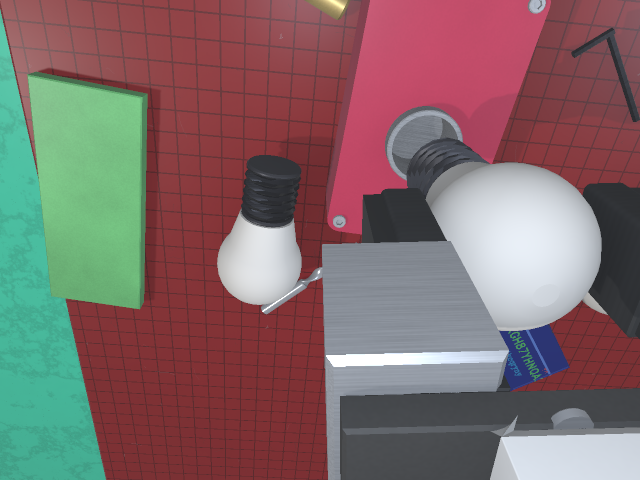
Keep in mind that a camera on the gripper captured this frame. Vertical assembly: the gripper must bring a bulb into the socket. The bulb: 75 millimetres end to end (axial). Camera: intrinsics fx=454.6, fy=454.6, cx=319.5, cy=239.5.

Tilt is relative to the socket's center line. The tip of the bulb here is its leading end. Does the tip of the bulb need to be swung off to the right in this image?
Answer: Yes.
